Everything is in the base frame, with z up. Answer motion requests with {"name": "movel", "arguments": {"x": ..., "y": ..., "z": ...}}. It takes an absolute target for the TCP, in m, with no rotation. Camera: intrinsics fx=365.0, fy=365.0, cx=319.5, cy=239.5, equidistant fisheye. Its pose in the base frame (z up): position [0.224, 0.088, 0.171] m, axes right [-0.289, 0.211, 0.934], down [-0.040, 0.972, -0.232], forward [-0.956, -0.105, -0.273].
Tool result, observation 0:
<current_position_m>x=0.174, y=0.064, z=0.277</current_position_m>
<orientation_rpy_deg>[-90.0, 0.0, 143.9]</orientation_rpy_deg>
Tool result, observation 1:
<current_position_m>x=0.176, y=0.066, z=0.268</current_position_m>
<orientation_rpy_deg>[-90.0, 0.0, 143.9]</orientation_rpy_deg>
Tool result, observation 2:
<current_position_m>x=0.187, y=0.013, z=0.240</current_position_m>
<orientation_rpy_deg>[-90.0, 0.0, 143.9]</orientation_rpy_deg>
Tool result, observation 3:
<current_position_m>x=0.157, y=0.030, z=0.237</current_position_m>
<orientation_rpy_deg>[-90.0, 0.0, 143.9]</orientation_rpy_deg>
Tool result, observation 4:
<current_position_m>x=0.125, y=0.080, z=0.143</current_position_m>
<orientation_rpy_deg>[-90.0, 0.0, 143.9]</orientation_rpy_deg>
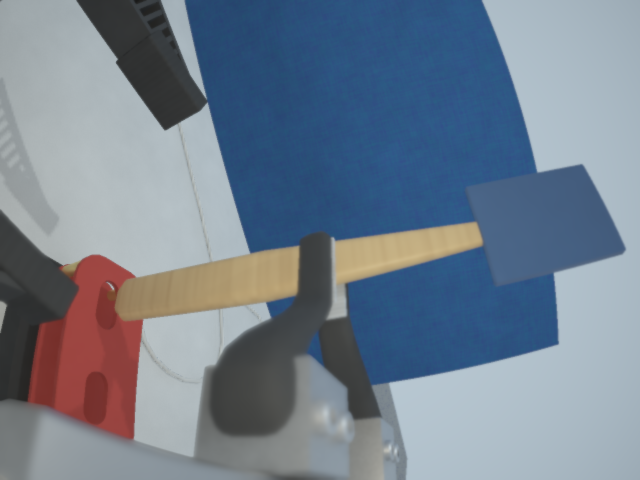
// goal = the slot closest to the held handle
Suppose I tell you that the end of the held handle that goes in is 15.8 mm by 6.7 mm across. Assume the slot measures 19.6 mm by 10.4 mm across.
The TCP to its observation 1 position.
{"name": "movel", "arguments": {"x": 0.176, "y": 0.066, "z": 0.268}}
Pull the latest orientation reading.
[-90.0, 0.0, 143.9]
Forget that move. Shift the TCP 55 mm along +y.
{"name": "movel", "arguments": {"x": 0.125, "y": 0.135, "z": 0.143}}
